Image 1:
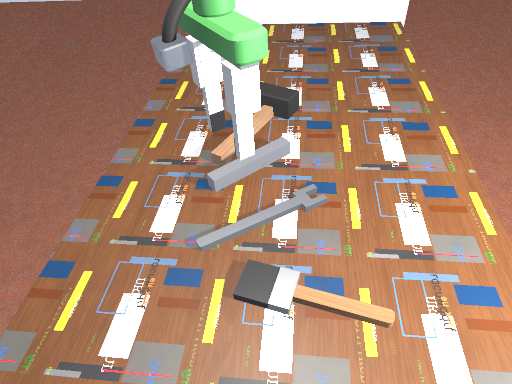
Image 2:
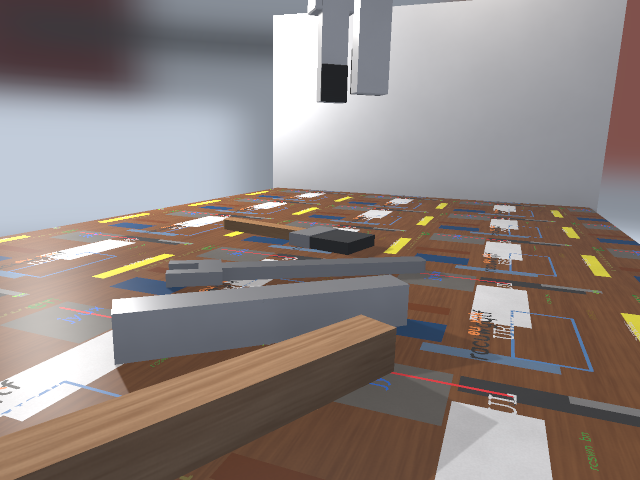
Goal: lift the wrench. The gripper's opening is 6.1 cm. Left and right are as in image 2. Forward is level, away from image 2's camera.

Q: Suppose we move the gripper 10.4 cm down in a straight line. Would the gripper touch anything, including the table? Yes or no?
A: No
